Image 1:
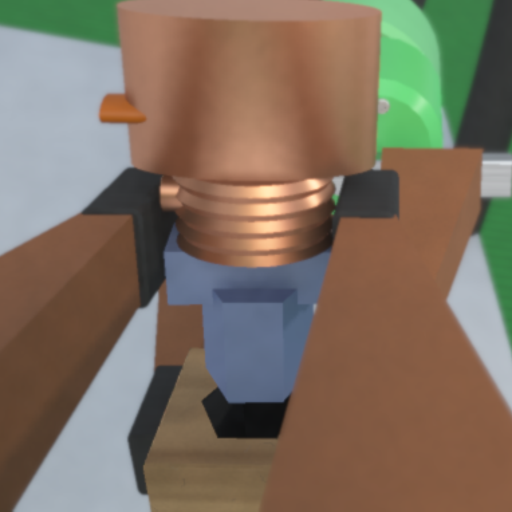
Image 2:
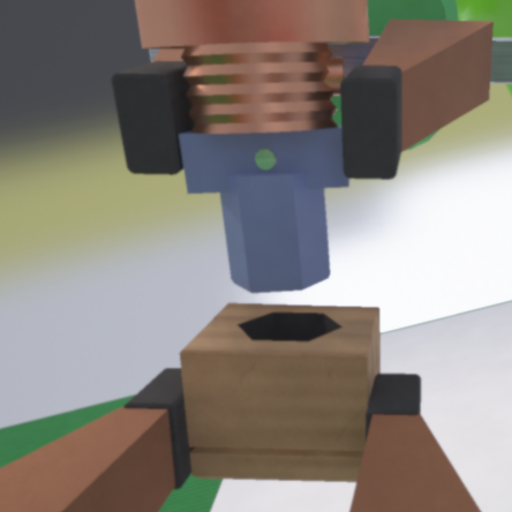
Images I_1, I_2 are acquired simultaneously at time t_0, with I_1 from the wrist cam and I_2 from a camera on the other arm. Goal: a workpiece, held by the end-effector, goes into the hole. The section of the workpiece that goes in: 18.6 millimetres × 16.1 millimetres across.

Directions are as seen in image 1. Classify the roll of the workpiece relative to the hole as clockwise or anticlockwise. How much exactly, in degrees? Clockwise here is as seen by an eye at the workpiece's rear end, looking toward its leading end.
anticlockwise, 5°
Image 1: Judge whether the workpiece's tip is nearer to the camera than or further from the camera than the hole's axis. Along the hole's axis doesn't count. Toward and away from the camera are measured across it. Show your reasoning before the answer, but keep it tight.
Image 1: leading end at (259,370), hole at (256,401)
Image 2: leading end at (281,281), hole at (289,325)
Let g be the gap along the axis, d the offset away from image 1's camera, and s the offset to the right in image 1
s ≈ 1.1 mm
In image 1 it looks 5.0 mm out along the axis: 0.74 g + 0.67 d = 5.0
In image 2 it looks 8.5 mm out along the axis: 0.95 g - 0.31 d - 0.01 s = 8.5
Solving: g = 8.4 mm, d = -1.8 mm
Final answer: nearer
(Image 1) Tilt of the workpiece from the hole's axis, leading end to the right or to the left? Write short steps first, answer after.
Leading end at (259,370)
50 mm back along its center line: (253,109)
If it were straight, that would be at (236,109)
The difference has a component of 17.0 px to the right
At about 6.73 px/mm, that's 17.0 / 6.73 = 2.5 mm
Its rear end leans asin(2.5 / 50) = 3° that way, so its leading end points to the left
Final answer: left
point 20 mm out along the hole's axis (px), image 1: (248,311)
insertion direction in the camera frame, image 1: [0.00, 0.92, 0.40]
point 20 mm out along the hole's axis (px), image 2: (284,220)
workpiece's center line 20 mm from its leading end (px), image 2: (270,172)
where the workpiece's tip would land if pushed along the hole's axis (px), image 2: (283,323)
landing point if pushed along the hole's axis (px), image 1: (263,407)
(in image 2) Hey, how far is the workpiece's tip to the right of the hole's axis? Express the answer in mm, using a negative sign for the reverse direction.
-1.1
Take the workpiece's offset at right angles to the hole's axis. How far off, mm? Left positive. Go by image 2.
1.1 mm
